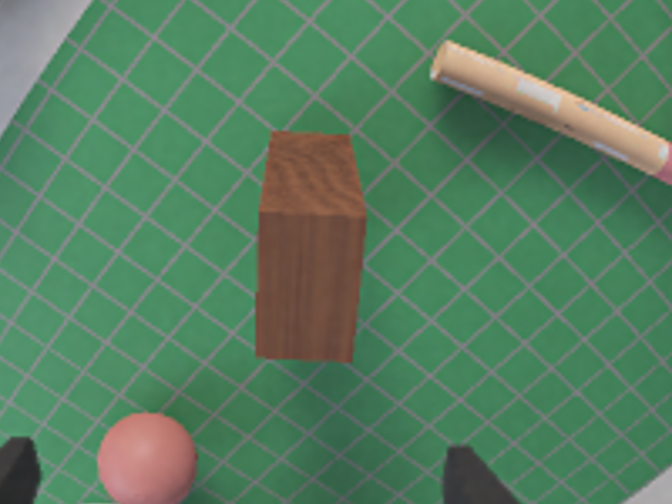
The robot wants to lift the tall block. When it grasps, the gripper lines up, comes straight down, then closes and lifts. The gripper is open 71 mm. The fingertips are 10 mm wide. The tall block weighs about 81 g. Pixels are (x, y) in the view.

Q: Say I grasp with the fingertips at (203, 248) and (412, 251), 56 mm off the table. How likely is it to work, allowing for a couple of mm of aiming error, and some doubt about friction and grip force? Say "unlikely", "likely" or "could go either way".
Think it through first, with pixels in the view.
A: Way in: clear.
The fingers overlap it by 33 mm from their tips.
Width at the pads: 31 mm
Once gripped, the pads press on it head-on.
Weight: about 81 g
Center of mass: (307, 233), 1 mm horizontally from the middle of where it's gripped
The pads can hold that.
Answer: likely
